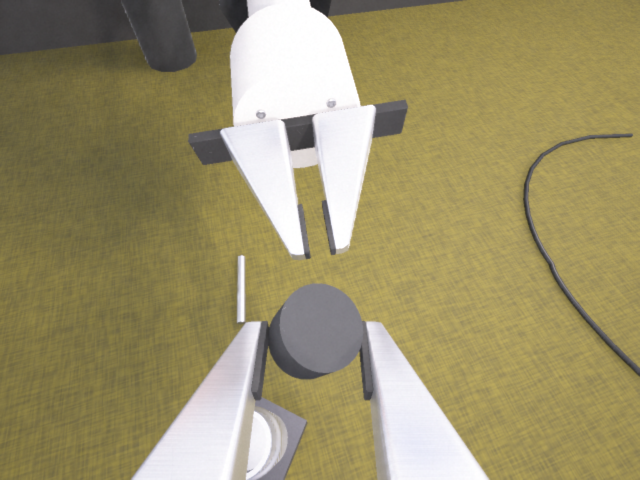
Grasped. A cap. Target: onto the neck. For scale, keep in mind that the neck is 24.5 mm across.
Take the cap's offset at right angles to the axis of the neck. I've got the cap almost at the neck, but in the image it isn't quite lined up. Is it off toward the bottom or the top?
top

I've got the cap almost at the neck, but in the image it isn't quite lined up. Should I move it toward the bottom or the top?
bottom

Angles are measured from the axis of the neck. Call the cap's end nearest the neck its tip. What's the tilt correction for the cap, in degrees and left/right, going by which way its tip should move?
18° right

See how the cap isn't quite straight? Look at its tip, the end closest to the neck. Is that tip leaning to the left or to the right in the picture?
Left

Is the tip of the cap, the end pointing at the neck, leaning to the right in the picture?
No

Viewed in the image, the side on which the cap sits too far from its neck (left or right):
Right

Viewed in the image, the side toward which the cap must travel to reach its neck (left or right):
Left
